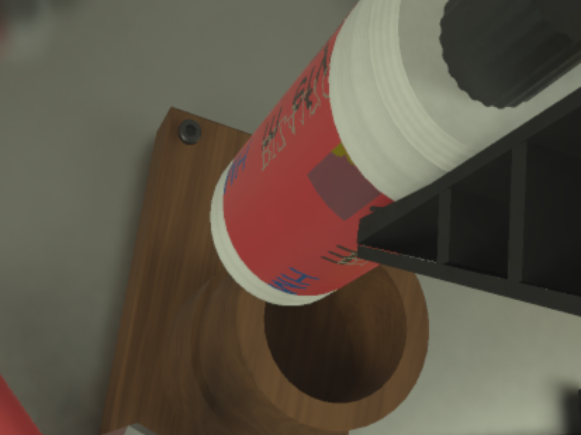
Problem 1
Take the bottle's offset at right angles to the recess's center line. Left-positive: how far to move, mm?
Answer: -22 mm
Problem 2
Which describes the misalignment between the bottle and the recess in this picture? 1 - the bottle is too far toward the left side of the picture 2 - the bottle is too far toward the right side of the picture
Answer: 1
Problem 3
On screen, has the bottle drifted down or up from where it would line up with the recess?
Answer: Up
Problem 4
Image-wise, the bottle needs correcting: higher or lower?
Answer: Lower
